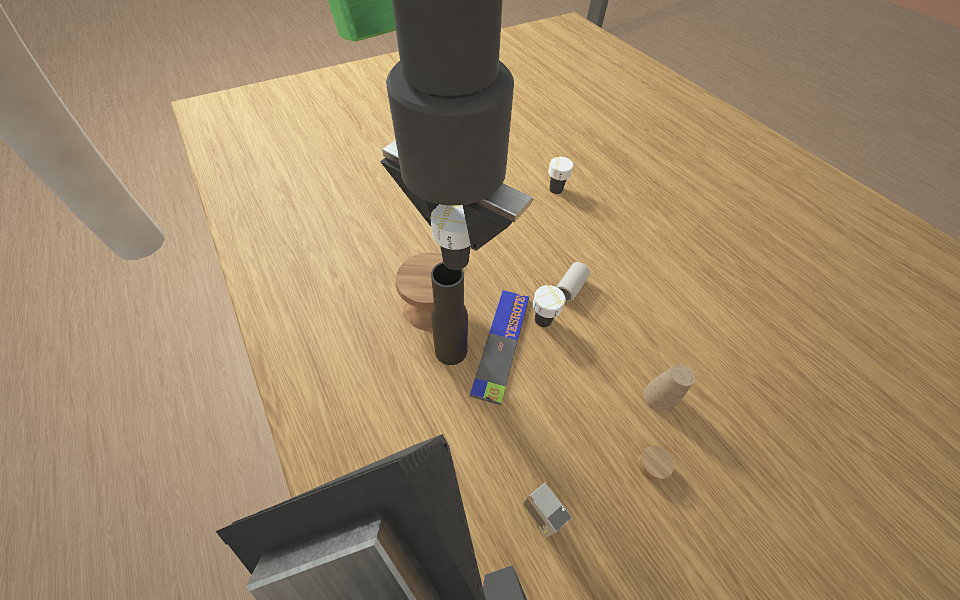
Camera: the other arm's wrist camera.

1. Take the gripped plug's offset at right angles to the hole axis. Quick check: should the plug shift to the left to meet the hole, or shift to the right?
It should shift to the left.
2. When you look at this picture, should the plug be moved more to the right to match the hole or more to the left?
left
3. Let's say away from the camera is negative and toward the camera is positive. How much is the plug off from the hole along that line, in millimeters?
+6 mm
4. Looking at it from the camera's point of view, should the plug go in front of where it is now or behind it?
behind
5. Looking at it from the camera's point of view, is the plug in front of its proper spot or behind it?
front
